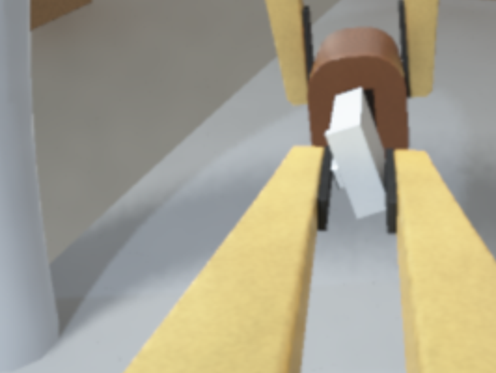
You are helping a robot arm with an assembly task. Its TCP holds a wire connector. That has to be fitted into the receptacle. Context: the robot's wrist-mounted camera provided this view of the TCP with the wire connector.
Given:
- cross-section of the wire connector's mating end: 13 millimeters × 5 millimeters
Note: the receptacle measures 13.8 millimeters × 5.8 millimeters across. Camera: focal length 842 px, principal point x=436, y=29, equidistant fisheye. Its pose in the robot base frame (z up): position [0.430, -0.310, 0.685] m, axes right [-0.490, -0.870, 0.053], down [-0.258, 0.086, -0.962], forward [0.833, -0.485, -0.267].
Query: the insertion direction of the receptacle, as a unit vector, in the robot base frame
[0.90, -0.42, -0.10]

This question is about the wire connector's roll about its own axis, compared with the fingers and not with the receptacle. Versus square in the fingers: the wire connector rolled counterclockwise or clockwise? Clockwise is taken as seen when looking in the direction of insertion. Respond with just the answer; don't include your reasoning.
counterclockwise

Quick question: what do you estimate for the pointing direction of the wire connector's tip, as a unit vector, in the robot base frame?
[0.90, -0.42, -0.12]

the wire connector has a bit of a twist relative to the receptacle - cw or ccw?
ccw

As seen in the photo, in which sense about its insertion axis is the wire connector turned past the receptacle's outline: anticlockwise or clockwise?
anticlockwise

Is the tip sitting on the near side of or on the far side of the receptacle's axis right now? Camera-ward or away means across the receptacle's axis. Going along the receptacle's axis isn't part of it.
near side

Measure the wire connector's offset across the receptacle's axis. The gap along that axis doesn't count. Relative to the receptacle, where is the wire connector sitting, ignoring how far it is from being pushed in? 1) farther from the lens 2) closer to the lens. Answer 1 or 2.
2

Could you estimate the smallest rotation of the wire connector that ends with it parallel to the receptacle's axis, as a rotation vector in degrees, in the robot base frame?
[0, -1, 0]

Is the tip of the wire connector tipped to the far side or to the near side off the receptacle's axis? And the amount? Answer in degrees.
far side, 1 degree

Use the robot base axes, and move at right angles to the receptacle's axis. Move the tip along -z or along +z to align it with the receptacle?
-z

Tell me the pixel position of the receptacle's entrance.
x=362, y=121

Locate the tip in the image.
x=360, y=123

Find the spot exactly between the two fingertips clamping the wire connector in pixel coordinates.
x=359, y=161

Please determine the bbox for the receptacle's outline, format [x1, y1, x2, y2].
[345, 88, 378, 153]

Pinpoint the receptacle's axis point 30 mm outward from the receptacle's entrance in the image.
x=361, y=169

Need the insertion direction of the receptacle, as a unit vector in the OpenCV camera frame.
[-0.08, -0.17, 0.98]

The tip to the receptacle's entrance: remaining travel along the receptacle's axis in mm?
17.7 mm

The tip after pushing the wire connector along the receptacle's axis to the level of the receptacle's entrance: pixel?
x=360, y=99
